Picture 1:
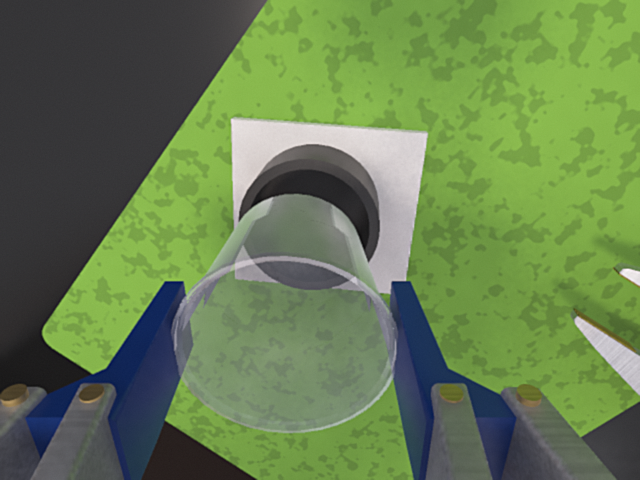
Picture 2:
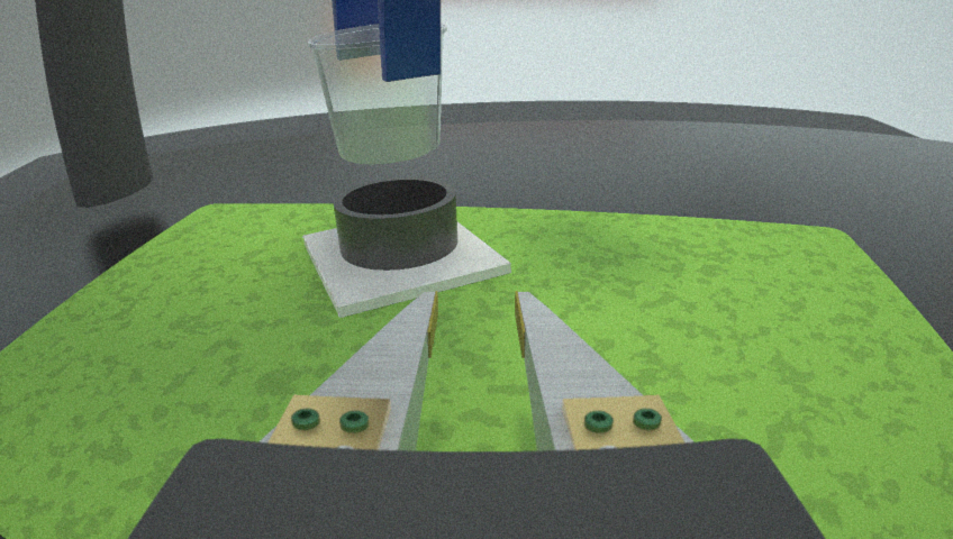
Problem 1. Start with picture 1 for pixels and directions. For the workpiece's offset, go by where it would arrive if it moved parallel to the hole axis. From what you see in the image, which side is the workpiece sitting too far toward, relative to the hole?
The left

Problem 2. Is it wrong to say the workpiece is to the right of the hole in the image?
Yes

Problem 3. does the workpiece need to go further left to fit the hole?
no

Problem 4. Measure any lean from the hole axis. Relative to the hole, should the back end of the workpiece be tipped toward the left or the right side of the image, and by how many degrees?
Toward the left side, 6 degrees

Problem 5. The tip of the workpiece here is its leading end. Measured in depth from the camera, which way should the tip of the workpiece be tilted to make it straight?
Away from the camera

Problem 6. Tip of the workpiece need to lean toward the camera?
No

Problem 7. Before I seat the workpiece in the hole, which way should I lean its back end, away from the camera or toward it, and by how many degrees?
Toward the camera, by 2 degrees.
